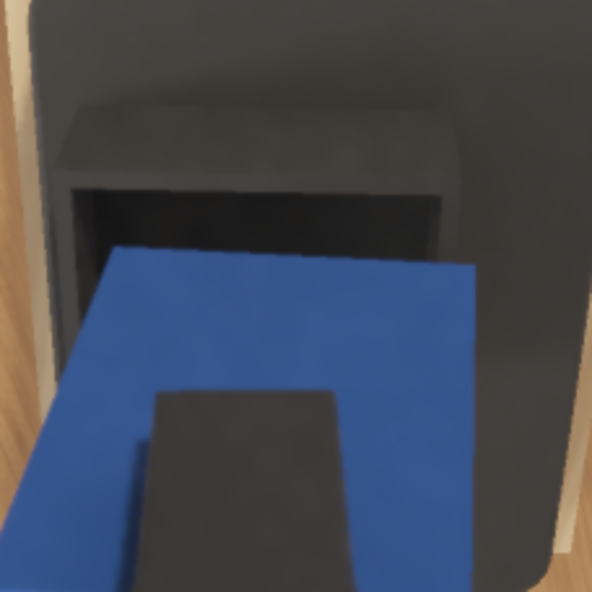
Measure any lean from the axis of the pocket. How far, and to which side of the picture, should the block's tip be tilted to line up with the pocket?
4° to the left
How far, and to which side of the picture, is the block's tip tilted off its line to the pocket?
4° to the right
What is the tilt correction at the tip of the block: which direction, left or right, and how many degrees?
Left, 4°
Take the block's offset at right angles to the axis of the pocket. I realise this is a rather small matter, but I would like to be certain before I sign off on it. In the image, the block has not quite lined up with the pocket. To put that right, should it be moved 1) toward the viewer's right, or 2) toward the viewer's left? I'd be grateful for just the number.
2
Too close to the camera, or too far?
Too far.
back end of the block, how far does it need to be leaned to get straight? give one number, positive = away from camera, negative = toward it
-4°
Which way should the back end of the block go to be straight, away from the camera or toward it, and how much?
Toward the camera, 4 degrees.
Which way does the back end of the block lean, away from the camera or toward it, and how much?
Away from the camera, 4 degrees.
